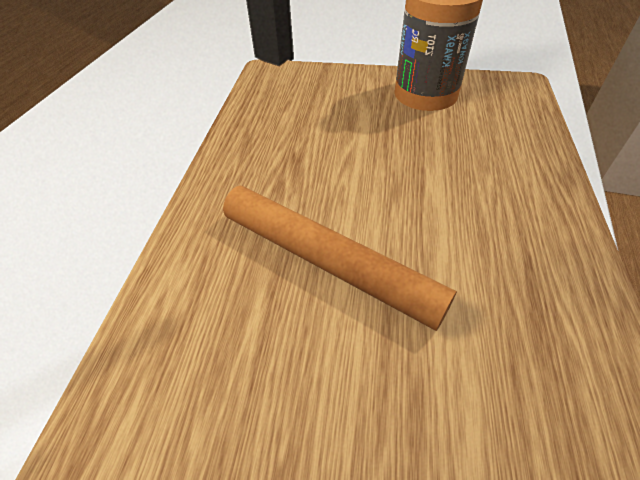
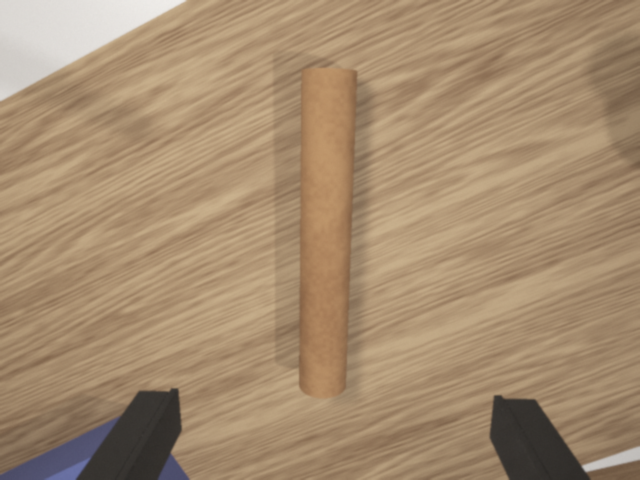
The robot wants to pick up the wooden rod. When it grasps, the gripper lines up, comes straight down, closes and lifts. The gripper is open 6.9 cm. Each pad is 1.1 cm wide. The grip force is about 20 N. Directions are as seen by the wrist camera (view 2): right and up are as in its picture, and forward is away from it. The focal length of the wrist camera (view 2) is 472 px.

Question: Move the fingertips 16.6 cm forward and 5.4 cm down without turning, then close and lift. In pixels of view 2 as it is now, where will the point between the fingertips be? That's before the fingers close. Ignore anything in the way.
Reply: (324, 400)

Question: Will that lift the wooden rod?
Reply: No.

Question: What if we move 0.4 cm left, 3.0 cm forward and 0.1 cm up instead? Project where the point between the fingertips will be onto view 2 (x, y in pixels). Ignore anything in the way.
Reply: (317, 371)

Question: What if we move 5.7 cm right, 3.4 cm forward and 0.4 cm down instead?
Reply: (524, 383)
